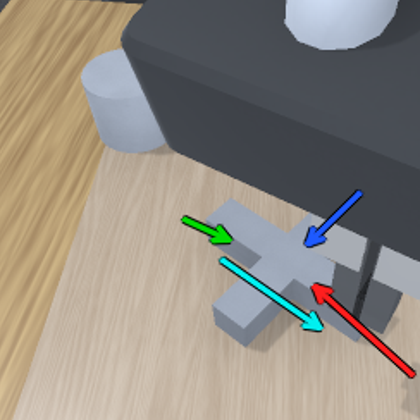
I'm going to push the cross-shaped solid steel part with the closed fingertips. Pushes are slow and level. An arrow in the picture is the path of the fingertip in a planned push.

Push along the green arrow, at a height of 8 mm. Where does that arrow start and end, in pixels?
From [184, 219] to [228, 239]

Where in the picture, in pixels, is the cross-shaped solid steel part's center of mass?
[290, 266]

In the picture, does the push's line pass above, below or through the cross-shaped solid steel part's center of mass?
Through it

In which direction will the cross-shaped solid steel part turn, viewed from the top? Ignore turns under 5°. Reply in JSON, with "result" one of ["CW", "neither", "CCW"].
{"result": "neither"}
